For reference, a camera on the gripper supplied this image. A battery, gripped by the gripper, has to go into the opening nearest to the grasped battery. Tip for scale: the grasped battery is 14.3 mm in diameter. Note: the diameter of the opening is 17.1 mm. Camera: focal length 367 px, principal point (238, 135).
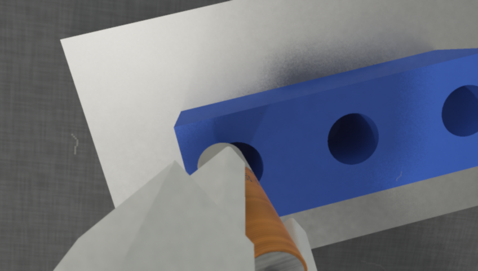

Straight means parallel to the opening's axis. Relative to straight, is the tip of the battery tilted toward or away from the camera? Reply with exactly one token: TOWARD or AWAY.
TOWARD
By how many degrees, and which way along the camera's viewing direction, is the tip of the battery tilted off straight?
10° toward the camera
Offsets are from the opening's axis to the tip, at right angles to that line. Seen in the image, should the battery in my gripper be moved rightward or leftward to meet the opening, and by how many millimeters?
Rightward, 4.6 mm
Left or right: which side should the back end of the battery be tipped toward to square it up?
Left
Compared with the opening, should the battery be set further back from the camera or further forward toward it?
Further back
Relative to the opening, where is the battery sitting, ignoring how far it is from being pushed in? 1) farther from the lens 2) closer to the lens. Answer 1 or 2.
2
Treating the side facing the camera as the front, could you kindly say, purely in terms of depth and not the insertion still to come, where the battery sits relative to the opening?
In front of it
